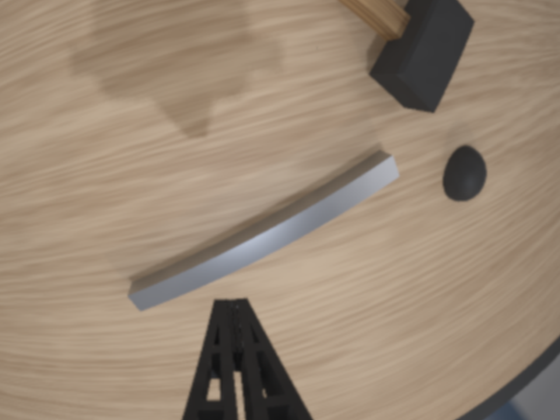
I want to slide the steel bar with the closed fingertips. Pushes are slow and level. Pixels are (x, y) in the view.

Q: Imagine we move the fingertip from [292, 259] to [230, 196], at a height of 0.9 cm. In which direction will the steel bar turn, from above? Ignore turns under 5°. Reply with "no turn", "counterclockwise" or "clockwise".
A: counterclockwise
